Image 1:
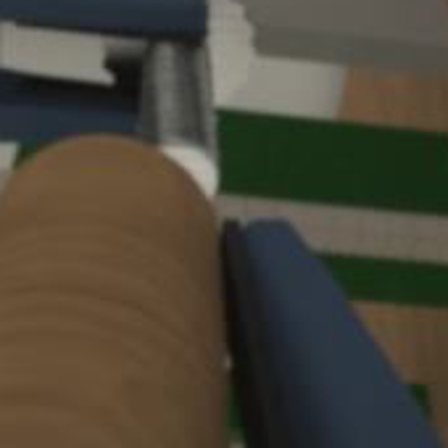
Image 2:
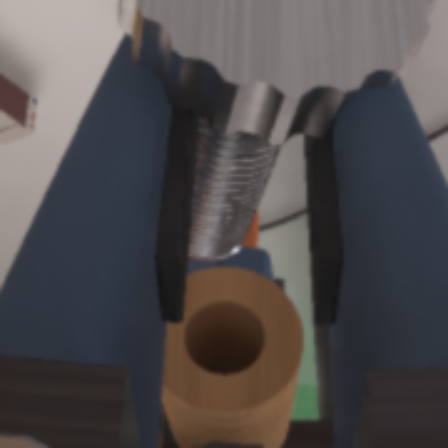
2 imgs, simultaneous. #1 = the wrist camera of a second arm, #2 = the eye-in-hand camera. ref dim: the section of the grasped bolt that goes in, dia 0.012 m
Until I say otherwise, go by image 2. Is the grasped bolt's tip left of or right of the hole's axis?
Left

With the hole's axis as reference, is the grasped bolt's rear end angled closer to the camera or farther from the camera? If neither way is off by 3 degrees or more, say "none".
none

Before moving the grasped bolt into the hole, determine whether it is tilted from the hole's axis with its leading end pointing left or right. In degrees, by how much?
Left, 9 degrees

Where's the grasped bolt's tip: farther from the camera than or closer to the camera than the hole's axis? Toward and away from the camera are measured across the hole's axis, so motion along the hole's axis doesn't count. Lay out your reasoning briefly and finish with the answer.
Image 2: leading end at (206, 224), hole at (224, 337)
Image 1: leading end at (177, 181), hole at (103, 245)
Let g be the gap along the axis, d the offset away from image 2's camera, and s the offset to the right in image 2
s ≈ -1.5 mm
In image 2 it looks 16.2 mm out along the axis: 0.31 g + 0.95 d + 0.01 s = 16.2
In image 1 it looks 10.6 mm out along the axis: 0.42 g + 0.06 d + 0.91 s = 10.6
Solving: g = 27.3 mm, d = 8.2 mm
So: Farther
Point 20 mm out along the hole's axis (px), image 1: (116, 181)
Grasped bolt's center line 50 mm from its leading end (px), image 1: (177, 47)
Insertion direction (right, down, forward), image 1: [-0.11, 0.25, -0.96]
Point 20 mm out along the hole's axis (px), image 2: (221, 294)
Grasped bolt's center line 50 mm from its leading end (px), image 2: (269, 9)
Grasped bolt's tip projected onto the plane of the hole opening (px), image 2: (212, 293)
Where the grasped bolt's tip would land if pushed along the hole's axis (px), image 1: (173, 267)

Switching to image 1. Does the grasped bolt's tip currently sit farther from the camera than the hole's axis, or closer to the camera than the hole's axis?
Farther

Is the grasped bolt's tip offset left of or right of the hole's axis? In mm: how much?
Right, 8.0 mm

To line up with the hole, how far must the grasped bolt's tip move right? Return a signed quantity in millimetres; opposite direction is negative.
-8.0
